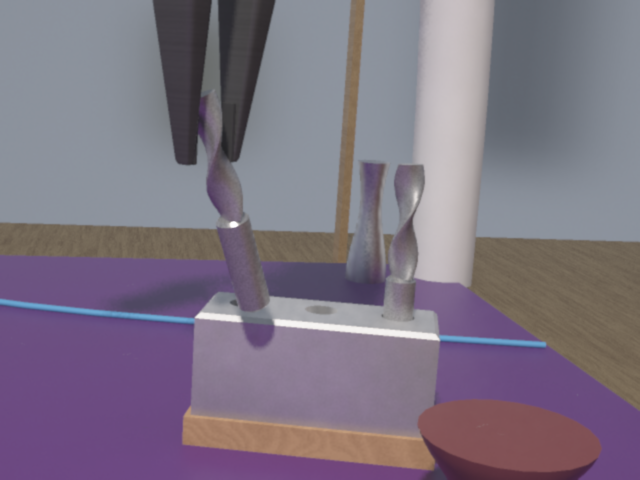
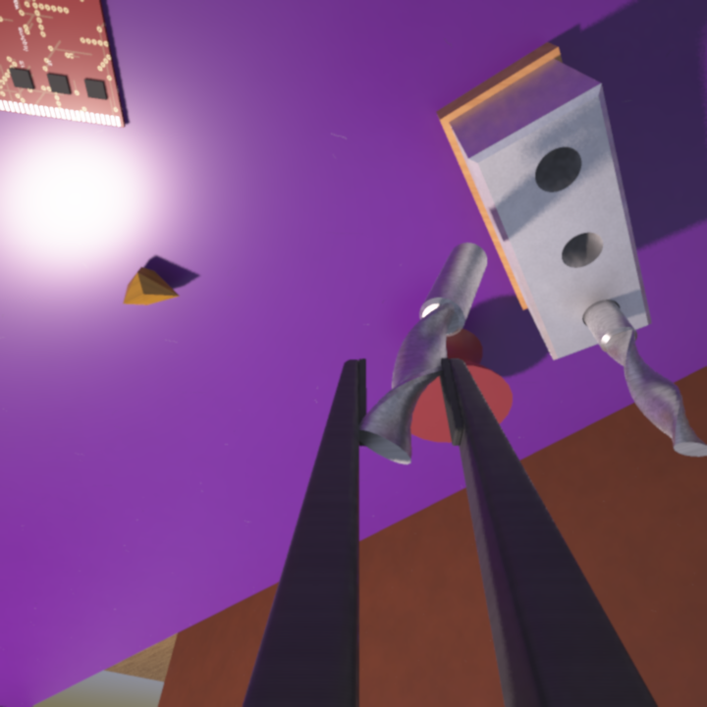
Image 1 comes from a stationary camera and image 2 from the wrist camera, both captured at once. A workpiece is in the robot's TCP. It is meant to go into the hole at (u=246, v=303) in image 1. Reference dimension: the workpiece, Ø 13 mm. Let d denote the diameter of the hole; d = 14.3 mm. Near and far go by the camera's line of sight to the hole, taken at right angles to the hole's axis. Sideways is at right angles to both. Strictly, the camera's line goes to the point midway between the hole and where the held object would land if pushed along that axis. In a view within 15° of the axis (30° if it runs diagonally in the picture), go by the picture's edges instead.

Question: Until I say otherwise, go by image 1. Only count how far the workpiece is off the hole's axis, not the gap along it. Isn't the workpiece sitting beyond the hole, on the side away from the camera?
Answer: No
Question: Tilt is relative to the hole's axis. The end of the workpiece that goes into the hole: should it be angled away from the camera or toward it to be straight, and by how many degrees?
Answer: Toward the camera, 16°
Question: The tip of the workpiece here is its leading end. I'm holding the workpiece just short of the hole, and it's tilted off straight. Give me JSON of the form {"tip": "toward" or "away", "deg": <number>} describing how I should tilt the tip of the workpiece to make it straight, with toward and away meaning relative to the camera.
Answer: {"tip": "toward", "deg": 16}
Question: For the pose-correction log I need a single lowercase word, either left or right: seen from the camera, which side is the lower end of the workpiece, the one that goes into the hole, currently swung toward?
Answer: right
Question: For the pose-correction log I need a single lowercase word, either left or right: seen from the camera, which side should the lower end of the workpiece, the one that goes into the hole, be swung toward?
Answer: left
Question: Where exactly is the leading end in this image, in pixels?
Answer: (254, 305)
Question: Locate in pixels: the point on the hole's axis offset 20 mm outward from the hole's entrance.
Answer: (248, 258)
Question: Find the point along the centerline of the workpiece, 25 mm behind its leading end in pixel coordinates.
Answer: (240, 250)
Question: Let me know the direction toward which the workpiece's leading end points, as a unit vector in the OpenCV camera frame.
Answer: [0.19, 0.87, 0.45]
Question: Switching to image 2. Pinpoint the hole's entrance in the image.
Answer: (558, 170)
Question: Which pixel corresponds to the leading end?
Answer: (468, 258)
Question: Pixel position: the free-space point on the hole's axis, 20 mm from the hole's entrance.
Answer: (581, 195)
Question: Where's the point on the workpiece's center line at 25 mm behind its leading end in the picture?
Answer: (452, 294)
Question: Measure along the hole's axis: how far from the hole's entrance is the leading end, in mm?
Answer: 9.2 mm
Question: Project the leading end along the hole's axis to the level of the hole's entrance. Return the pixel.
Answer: (463, 246)
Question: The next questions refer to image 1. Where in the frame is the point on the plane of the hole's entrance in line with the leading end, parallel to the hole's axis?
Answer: (253, 327)
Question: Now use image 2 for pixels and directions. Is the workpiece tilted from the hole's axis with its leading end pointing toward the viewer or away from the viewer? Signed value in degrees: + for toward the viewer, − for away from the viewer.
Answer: -16
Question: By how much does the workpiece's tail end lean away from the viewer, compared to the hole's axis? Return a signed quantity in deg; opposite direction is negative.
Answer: -16
